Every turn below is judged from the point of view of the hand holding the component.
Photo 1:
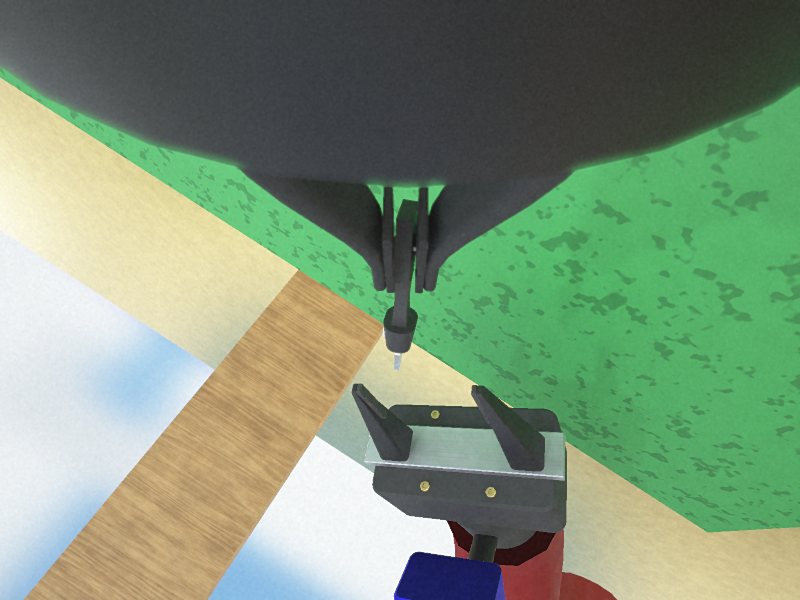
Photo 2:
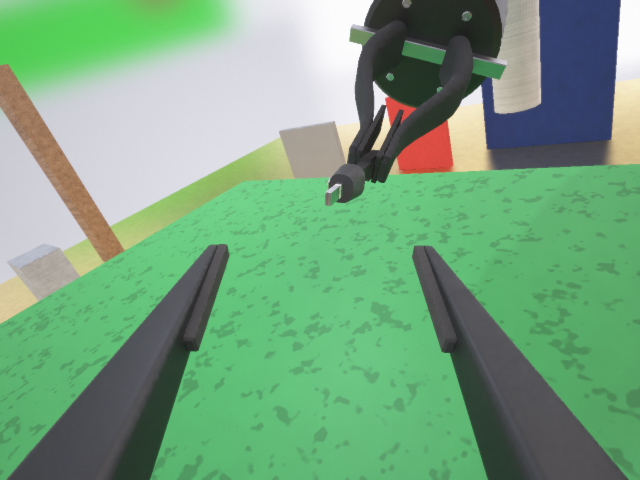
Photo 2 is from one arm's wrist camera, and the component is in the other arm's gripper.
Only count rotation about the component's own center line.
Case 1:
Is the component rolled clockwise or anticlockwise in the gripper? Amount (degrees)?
clockwise, 11 deg
